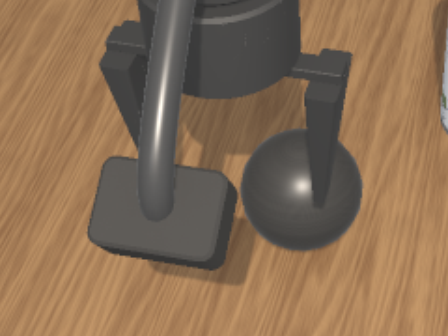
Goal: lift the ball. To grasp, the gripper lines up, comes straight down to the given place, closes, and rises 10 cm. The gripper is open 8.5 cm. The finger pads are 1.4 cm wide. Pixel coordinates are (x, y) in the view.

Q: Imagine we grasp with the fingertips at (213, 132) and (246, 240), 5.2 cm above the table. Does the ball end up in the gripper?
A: No
